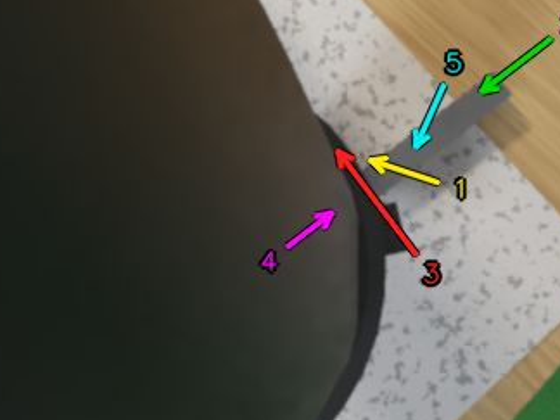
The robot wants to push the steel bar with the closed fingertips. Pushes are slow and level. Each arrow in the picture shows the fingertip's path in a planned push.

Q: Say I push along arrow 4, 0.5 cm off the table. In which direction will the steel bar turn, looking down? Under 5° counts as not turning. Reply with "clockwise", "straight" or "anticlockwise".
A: straight
